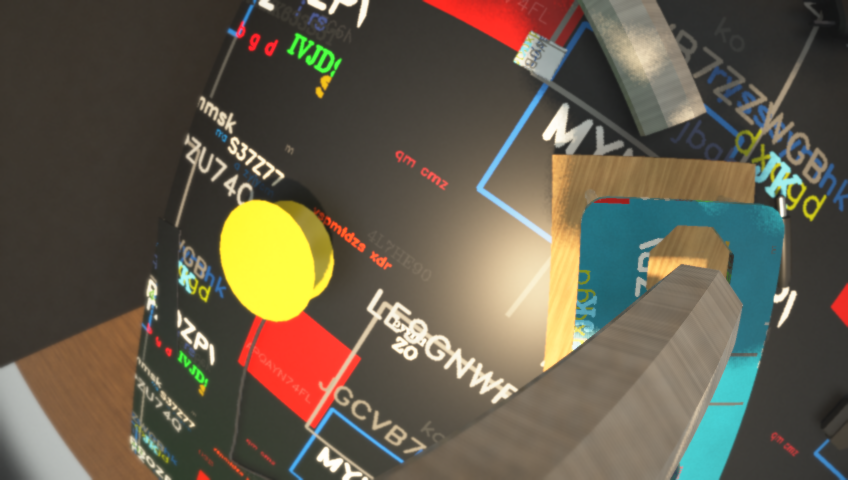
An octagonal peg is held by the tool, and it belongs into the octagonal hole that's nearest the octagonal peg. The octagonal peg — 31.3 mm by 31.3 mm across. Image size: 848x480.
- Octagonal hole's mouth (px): [690, 272]
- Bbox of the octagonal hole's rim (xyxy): [646, 225, 733, 315]
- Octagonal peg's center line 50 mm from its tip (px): [639, 385]
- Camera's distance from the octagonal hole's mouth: 15.4 cm
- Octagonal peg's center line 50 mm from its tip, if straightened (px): [743, 401]
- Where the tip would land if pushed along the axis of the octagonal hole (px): [684, 299]
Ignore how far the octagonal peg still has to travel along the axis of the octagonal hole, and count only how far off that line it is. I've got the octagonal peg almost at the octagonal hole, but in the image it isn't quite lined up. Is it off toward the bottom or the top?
bottom
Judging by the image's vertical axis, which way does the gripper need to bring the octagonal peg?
Up
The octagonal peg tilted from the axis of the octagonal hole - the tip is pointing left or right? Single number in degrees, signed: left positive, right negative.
-29
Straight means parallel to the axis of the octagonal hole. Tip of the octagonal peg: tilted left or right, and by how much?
Right by 29°
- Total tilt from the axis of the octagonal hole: 29°
